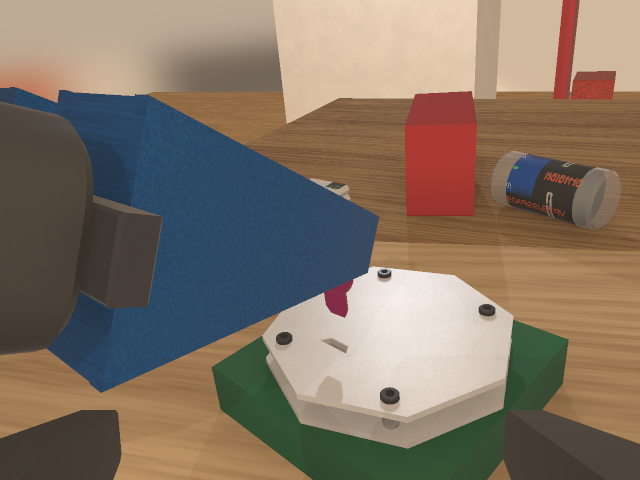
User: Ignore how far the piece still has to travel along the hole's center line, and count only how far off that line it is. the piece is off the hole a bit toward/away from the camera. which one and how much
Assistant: away, 1.9 mm

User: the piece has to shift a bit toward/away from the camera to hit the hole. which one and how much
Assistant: toward, 1.9 mm

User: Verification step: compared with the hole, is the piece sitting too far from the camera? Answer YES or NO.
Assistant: YES

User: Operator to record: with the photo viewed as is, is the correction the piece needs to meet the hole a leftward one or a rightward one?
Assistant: Leftward

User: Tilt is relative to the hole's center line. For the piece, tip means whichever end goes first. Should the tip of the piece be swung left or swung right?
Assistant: It should be swung left.

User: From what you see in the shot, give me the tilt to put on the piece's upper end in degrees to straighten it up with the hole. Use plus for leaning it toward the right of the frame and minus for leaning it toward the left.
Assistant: 2°

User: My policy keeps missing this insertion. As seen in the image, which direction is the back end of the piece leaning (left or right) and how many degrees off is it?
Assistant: Left, 2 degrees
